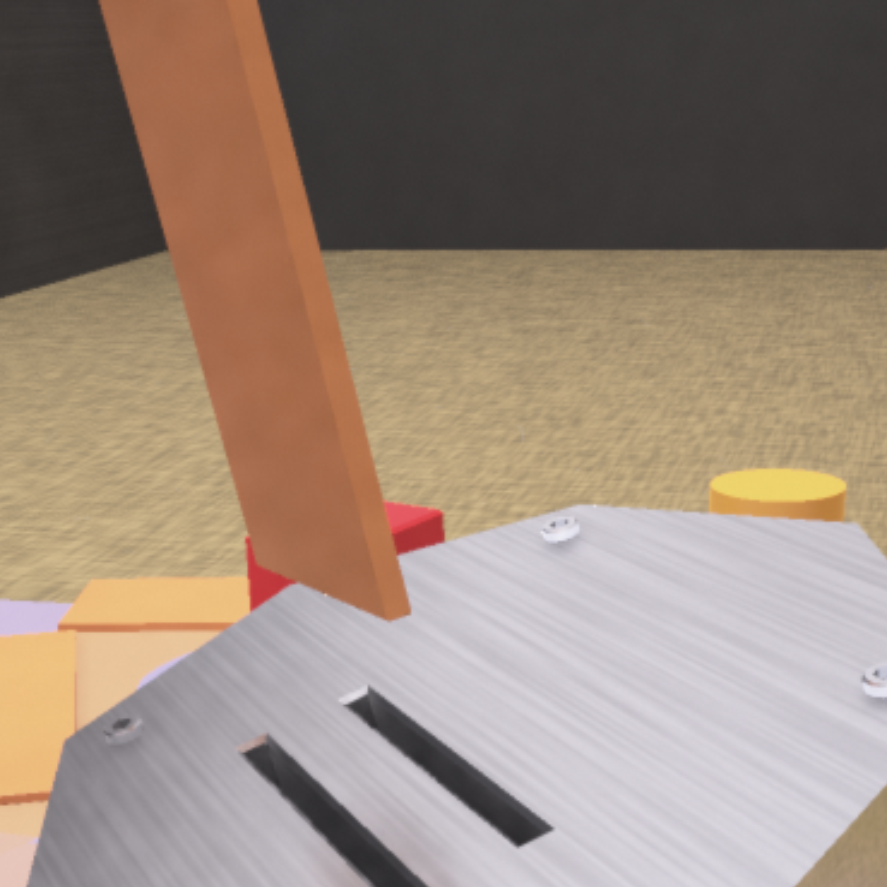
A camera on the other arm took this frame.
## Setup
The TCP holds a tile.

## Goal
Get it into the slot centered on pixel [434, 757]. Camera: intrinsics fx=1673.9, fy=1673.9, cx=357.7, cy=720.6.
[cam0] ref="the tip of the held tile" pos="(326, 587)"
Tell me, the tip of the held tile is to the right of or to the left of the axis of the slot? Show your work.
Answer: Tip at (326, 587), slot at (434, 757)
Gap along the axis ≈ 18.5 mm
Pushed straight in, it lands at (381, 760)
Its miss has a component of 51.4 px to the left
Scale that way ≈ 10.62 px/mm
Offset = 51.4 / 10.62 = 4.8 mm
Answer: left

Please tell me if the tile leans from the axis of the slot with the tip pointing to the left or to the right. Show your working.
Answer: Tip at (326, 587)
30 mm back along its center line: (236, 252)
If it were straight, that would be at (221, 263)
The difference has a component of 16.2 px to the right
At about 12.02 px/mm, that's 16.2 / 12.02 = 1.3 mm
Its tail end leans asin(1.3 / 30) = 2° that way, so its tip points to the left
Answer: left

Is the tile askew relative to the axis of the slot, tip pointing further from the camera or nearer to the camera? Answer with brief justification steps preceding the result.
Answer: If it were straight, the tile would be seen about 68° from end-on
It's seen about 77° from end-on
Its tail end leans 77 - 68 = 9° further from the camera, so its tip points nearer to the camera
Answer: nearer

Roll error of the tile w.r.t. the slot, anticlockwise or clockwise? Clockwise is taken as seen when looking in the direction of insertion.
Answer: clockwise

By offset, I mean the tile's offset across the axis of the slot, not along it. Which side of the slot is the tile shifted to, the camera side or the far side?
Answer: The far side, 2.7 mm.

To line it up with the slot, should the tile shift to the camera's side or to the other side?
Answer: the camera's side
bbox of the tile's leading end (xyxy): [257, 559, 412, 623]
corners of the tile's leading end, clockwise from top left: (257, 566), (277, 559), (412, 614), (387, 623)
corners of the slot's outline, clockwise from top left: (343, 699), (365, 689), (545, 829), (520, 842)
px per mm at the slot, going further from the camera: 5.2
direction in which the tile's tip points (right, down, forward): [0.25, 0.92, 0.30]
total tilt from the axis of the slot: 10°
